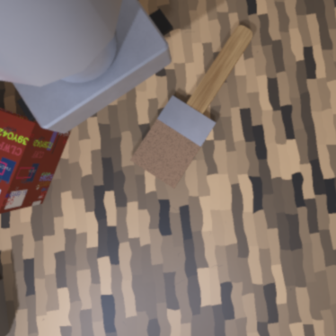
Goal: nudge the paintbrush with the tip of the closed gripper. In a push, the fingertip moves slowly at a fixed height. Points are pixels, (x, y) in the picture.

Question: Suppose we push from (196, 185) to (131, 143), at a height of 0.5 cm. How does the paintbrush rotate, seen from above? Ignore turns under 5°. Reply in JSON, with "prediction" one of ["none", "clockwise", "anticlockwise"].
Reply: {"prediction": "clockwise"}
